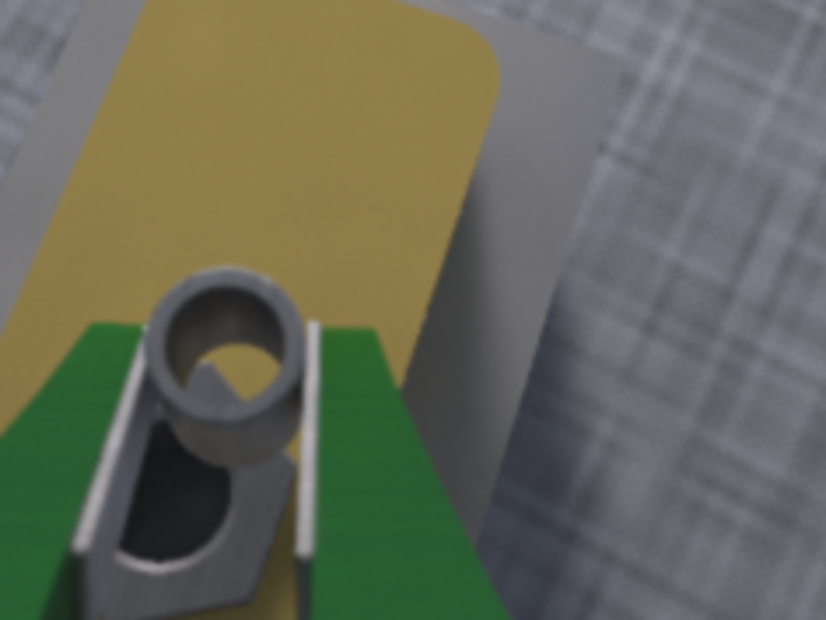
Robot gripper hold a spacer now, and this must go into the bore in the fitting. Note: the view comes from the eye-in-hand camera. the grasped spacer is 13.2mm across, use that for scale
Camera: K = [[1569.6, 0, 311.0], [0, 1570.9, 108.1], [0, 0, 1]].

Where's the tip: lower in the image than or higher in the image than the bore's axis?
Higher

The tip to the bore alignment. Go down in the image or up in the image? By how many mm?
Down, 6.6 mm

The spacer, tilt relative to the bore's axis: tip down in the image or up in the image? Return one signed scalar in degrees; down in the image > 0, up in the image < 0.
1

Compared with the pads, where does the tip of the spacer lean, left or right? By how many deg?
0°

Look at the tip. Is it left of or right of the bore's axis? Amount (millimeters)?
Right, 8.0 mm

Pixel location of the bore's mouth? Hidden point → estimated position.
(160, 489)

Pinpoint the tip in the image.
(237, 396)

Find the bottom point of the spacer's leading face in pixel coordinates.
(235, 468)

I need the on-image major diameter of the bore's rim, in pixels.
145 px

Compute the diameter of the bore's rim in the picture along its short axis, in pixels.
138 px

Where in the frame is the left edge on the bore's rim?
(90, 489)

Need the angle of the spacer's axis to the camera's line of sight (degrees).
12°

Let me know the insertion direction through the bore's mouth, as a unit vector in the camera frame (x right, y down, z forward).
[-0.01, 0.36, 0.93]

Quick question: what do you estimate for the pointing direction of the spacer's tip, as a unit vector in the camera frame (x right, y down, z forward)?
[0.00, 0.37, 0.93]

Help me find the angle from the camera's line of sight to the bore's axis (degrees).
9°

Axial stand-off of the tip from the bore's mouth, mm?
Can't tell exactly when looking along the axis: probably 10 to 27 mm. A look from the side would settle it.

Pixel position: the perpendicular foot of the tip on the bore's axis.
(147, 468)
